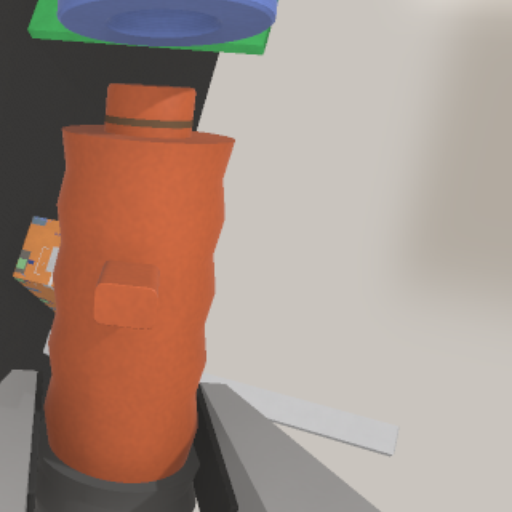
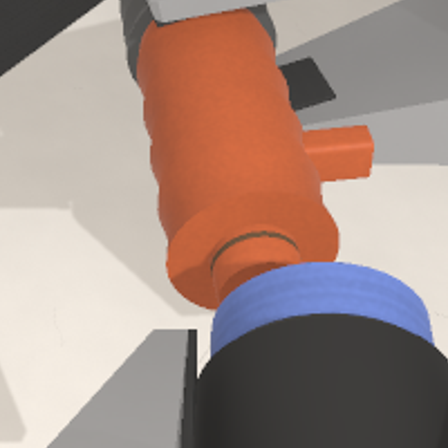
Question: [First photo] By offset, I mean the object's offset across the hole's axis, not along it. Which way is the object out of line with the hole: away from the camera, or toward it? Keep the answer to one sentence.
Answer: It is out of line away from the camera.
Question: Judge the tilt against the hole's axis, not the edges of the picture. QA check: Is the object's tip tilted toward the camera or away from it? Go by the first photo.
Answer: The tip is tilted 10° toward the camera.
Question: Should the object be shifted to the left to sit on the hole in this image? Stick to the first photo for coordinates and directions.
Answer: No
